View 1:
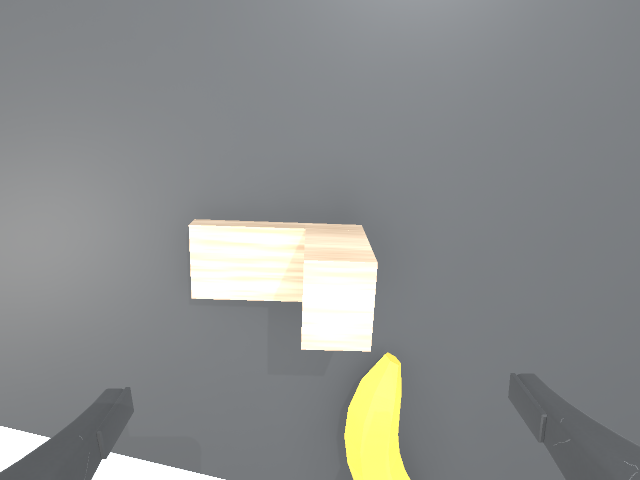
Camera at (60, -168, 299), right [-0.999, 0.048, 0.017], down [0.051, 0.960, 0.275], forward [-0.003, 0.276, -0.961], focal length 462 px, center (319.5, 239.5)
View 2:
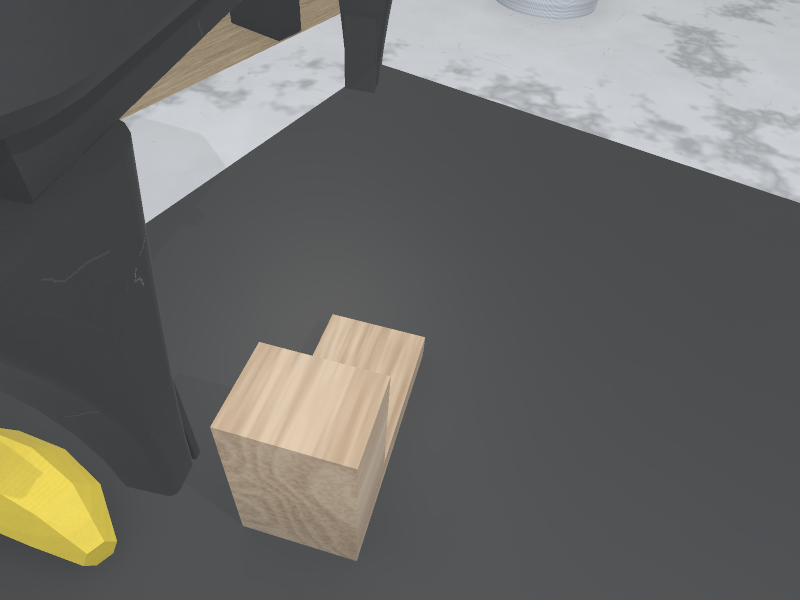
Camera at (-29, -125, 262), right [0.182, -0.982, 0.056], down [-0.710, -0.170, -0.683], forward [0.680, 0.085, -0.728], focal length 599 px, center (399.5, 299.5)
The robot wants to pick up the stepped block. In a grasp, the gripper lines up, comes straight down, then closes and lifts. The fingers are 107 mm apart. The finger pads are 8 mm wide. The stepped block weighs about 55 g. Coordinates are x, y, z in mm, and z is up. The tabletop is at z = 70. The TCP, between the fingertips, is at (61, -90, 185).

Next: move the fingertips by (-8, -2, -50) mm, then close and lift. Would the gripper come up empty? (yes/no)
yes

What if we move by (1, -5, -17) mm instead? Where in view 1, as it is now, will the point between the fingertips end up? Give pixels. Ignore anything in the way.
(317, 345)

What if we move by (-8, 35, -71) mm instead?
(340, 365)

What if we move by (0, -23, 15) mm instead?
(318, 345)

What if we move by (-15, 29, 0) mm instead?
(375, 473)

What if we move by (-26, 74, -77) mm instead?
(379, 427)

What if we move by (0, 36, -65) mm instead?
(322, 375)

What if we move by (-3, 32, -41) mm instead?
(332, 401)
